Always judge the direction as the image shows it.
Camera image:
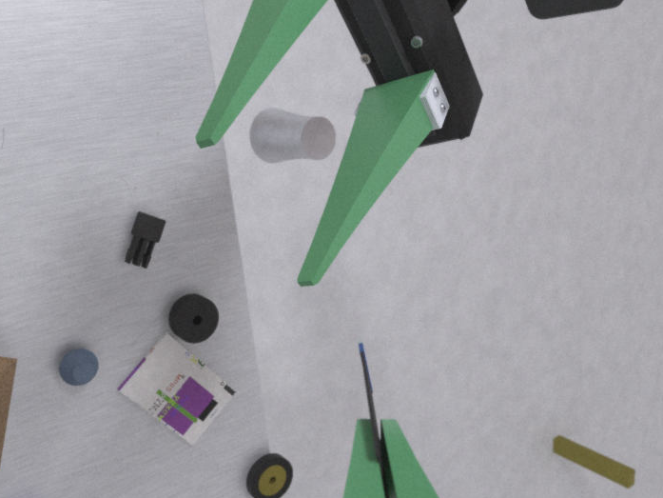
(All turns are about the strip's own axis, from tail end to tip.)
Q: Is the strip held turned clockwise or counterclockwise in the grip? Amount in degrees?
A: Counterclockwise, 12 deg
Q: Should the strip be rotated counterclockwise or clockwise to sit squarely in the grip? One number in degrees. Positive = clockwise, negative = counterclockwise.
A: 12
